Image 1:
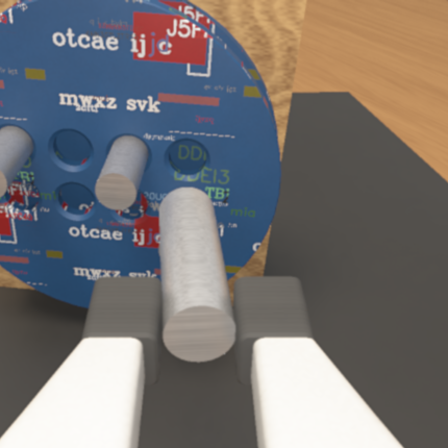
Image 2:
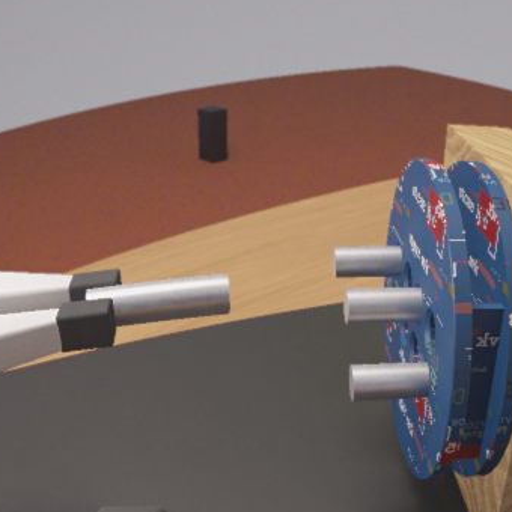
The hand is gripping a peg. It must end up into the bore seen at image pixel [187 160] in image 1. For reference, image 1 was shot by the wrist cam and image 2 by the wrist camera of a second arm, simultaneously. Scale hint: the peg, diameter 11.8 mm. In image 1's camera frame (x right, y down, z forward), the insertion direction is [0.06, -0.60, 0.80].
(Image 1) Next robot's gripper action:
Swing the peg's tail end 7° left and 2° away from the camera, pivoting on its tip. Move the peg 2.1 mm left and 17.9 mm away from the camera. Then guide it straight in.
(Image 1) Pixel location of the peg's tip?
(186, 212)
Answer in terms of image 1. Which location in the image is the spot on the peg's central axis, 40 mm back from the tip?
(199, 333)
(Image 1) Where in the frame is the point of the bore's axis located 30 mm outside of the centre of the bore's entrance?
(178, 207)
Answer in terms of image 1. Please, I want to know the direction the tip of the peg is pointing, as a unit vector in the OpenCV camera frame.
[-0.07, -0.58, 0.81]
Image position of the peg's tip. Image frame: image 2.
(227, 293)
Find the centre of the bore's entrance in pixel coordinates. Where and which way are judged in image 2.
(429, 330)
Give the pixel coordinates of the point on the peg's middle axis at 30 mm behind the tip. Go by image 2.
(124, 305)
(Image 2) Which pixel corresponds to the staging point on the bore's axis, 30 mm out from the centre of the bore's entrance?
(335, 334)
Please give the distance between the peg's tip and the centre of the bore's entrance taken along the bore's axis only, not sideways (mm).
62.1 mm
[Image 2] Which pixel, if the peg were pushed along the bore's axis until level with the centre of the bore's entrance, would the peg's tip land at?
(437, 286)
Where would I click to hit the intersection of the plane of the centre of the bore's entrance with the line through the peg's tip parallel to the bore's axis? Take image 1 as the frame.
(202, 107)
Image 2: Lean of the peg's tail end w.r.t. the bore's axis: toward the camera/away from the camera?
Toward
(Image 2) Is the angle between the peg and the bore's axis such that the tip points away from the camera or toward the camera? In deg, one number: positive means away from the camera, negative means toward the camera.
7
